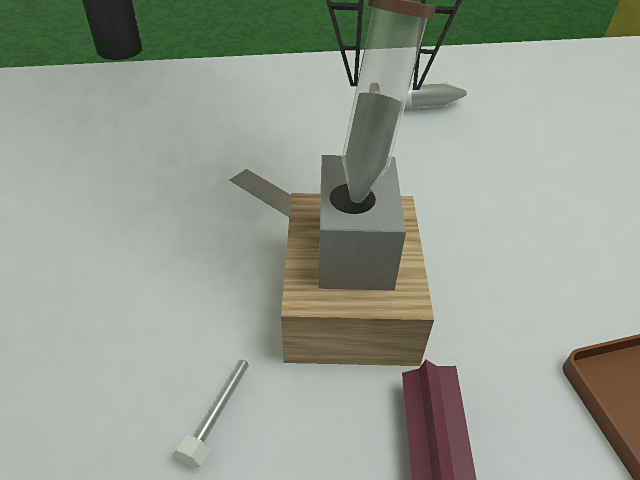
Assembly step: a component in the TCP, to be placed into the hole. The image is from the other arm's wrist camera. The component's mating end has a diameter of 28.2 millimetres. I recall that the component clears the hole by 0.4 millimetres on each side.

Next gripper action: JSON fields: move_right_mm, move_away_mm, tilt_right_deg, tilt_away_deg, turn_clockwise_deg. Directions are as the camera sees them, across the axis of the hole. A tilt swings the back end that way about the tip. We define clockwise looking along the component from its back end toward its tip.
{"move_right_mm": -2.4, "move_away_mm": 8.8, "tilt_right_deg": -7, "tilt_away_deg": -18, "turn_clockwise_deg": 0}
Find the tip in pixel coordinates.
(356, 200)
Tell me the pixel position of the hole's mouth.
(352, 198)
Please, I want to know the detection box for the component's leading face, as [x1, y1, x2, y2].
[350, 198, 361, 203]
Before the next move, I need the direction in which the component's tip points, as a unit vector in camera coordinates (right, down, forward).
[-0.18, 0.87, 0.46]
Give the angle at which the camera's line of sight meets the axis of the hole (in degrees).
49.3
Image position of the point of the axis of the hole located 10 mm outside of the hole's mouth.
(353, 185)
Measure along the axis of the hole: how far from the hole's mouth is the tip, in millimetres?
6.0 mm
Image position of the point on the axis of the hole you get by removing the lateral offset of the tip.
(353, 190)
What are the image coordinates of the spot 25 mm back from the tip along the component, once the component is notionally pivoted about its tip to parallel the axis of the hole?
(359, 167)
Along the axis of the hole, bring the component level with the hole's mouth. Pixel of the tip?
(355, 207)
